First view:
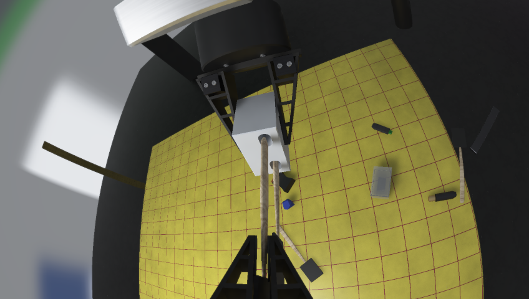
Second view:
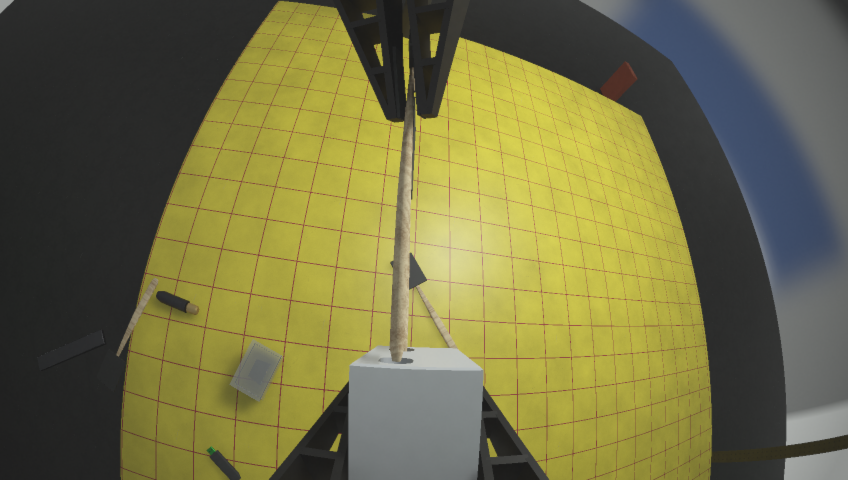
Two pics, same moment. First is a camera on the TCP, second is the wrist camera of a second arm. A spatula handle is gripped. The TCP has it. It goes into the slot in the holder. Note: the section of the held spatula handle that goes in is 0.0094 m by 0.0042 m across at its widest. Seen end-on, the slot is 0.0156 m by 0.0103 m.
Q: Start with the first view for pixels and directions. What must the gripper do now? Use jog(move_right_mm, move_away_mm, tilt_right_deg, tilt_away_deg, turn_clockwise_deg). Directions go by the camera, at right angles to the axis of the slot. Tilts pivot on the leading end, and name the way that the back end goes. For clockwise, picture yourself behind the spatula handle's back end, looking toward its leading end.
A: jog(0.6, 1.5, 0, 0, 0)
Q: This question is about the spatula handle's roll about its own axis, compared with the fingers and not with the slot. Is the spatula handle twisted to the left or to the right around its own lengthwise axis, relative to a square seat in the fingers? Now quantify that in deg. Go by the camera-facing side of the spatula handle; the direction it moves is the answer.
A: 16° left
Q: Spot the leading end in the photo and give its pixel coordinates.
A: (264, 139)
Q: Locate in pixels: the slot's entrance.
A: (265, 140)
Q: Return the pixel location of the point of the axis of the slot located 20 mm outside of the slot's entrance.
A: (265, 160)
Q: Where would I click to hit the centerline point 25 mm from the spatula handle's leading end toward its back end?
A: (264, 164)
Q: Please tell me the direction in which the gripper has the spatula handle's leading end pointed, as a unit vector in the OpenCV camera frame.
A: [0.00, -0.77, 0.64]
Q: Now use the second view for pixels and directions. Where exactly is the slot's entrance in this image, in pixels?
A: (396, 360)
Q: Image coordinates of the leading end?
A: (396, 360)
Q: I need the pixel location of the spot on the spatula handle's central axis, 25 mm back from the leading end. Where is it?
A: (400, 278)
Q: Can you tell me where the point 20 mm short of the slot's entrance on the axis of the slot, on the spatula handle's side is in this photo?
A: (398, 295)
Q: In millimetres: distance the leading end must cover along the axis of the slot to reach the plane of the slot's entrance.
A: 0 mm
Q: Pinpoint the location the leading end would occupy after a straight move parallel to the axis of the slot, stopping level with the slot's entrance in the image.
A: (396, 361)
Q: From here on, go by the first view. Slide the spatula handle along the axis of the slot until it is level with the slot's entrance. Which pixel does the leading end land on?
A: (264, 139)
